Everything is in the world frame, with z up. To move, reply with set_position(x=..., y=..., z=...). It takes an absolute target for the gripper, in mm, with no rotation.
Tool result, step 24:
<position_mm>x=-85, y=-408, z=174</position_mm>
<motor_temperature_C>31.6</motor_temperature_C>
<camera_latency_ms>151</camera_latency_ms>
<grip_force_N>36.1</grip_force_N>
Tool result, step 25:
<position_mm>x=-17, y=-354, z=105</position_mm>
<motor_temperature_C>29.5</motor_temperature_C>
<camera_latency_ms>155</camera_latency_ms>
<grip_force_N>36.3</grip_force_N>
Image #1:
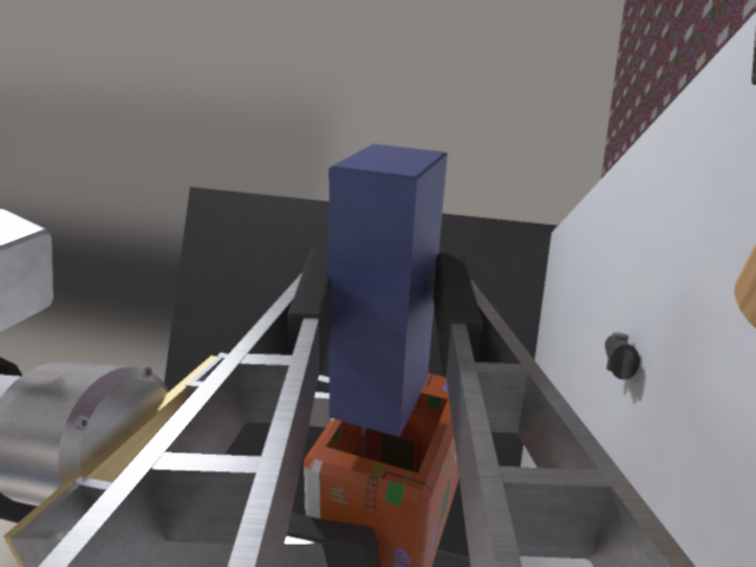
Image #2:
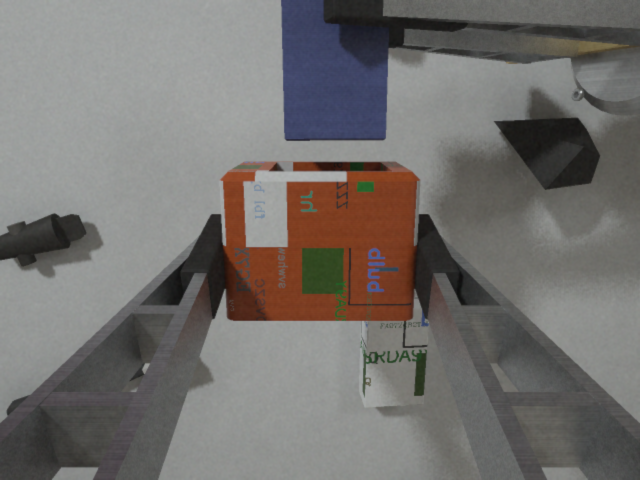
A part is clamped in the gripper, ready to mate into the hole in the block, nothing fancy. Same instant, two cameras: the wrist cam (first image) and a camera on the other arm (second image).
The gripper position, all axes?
x=-17, y=-354, z=105

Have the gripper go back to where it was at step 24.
set_position(x=-85, y=-408, z=174)

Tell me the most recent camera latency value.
155 ms
